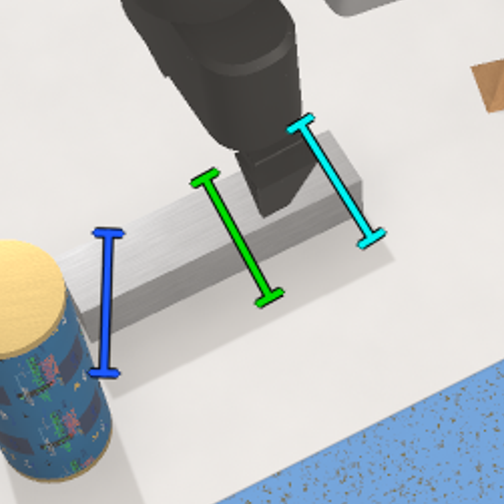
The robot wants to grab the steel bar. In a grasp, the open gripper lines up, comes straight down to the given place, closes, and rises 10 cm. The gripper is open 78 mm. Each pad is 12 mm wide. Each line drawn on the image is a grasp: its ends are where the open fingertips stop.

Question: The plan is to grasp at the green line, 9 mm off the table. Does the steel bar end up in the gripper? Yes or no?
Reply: Yes
